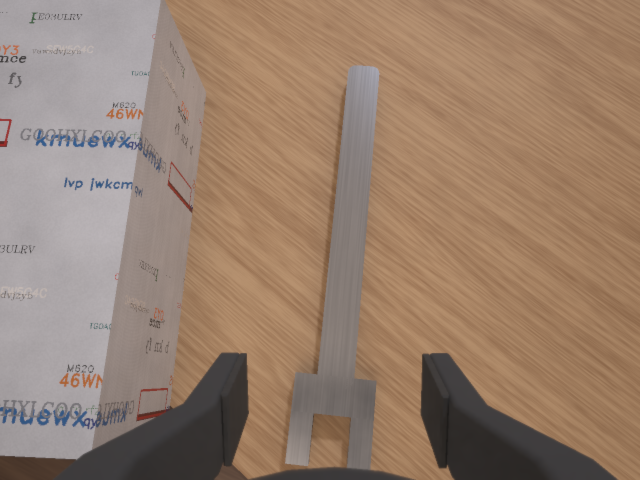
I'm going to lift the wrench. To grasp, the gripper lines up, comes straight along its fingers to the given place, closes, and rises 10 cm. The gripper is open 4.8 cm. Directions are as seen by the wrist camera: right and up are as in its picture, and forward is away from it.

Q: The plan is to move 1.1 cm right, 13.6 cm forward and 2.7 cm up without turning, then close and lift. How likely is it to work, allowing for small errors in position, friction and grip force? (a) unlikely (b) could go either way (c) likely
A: b
